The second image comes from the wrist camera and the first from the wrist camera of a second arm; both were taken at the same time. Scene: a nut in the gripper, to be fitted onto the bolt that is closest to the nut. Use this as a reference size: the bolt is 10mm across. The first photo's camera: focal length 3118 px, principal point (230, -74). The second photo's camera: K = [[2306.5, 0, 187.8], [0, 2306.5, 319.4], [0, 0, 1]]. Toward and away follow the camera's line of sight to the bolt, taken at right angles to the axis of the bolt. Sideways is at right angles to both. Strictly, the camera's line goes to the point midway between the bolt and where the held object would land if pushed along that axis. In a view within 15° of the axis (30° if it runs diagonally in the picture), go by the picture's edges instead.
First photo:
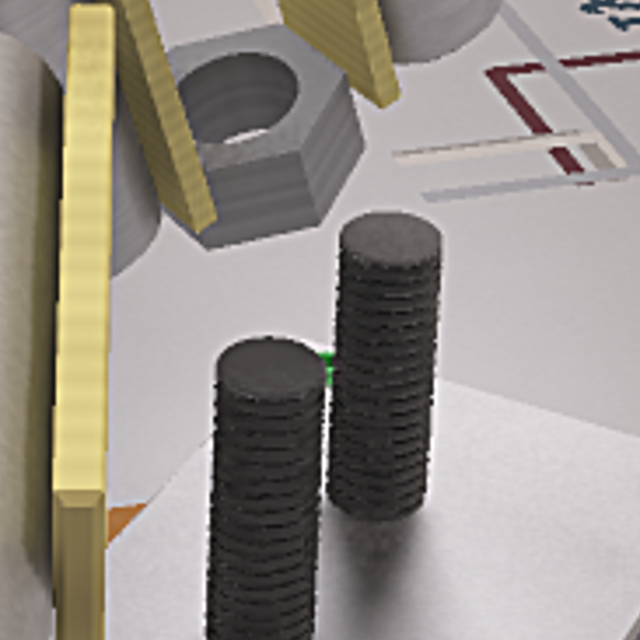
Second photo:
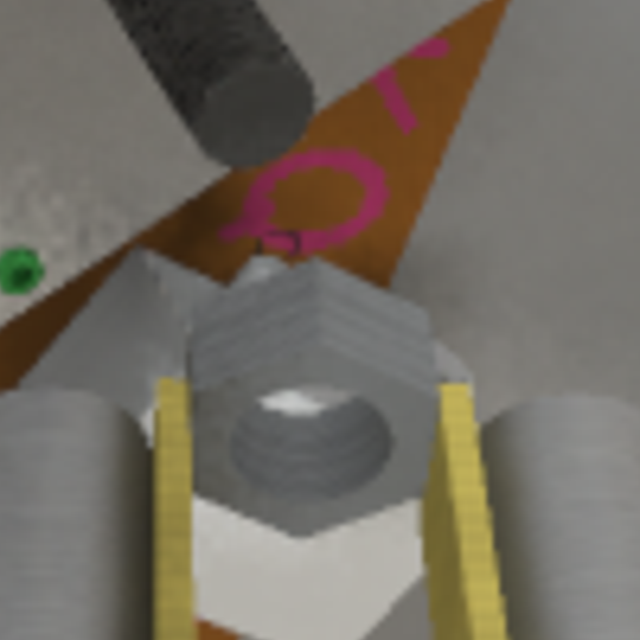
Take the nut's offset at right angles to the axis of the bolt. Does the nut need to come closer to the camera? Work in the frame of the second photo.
Yes.
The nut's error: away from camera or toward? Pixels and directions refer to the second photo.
Away from the camera.
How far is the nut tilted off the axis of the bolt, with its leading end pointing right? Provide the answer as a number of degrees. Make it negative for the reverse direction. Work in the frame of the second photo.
18
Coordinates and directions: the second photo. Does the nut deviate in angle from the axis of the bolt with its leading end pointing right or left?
Right
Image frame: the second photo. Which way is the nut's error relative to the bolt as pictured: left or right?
Left
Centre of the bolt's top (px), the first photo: (271, 364)
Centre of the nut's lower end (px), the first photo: (256, 174)
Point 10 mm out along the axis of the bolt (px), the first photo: (275, 264)
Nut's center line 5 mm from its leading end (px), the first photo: (242, 129)
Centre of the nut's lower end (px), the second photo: (303, 356)
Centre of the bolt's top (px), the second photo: (257, 117)
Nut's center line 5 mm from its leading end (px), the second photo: (307, 408)
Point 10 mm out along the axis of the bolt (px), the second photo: (309, 194)
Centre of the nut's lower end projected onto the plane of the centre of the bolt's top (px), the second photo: (190, 173)
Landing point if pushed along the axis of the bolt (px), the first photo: (246, 403)
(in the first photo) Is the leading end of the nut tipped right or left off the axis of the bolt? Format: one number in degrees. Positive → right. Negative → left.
14
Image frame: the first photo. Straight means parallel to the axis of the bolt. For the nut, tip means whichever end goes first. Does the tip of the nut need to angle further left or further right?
Further left
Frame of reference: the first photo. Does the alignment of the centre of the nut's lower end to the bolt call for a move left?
No
